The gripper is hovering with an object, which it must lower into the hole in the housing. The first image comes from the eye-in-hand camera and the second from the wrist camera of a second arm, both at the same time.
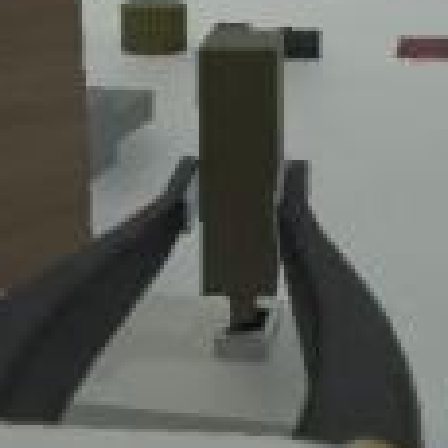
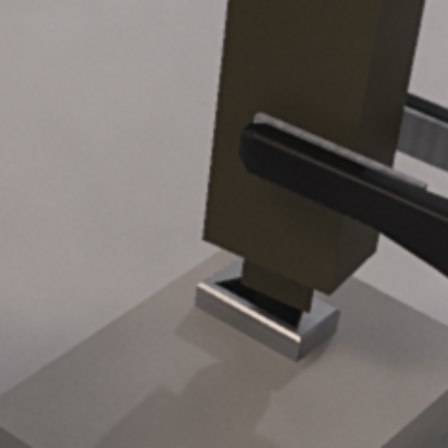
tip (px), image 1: [244, 312]
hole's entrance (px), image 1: [249, 318]
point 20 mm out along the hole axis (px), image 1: [249, 208]
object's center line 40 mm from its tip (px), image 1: [243, 80]
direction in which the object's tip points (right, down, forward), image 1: [0.00, 0.97, 0.26]
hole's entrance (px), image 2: [268, 295]
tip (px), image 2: [282, 291]
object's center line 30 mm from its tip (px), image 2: [315, 75]
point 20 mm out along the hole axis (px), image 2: [290, 159]
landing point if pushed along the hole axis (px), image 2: [280, 305]
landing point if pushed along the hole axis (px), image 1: [244, 323]
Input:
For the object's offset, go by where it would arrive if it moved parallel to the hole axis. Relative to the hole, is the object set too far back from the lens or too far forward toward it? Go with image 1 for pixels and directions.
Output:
Too far forward toward the lens, 2.1 mm.
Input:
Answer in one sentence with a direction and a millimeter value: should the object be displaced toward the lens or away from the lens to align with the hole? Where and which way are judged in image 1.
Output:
It should be displaced 2.1 mm away from the lens.
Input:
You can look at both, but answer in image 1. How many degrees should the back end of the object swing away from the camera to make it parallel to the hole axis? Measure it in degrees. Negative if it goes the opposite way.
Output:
-1
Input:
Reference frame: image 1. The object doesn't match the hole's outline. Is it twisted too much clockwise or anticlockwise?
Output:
anticlockwise
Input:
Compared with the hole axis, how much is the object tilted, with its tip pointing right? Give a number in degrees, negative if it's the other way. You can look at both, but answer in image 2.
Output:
1
